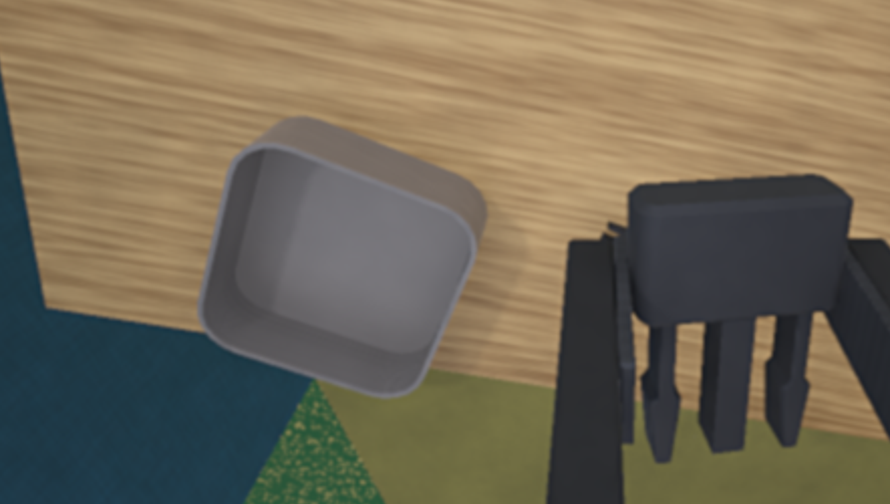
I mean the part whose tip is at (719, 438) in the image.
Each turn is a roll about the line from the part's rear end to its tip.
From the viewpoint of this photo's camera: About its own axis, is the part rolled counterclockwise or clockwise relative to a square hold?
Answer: Counterclockwise
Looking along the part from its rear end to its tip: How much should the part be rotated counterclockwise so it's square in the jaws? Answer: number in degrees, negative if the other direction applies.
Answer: -9
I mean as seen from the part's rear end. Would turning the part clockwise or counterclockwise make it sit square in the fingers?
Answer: Clockwise
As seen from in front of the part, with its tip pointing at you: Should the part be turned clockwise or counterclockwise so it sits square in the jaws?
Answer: Counterclockwise
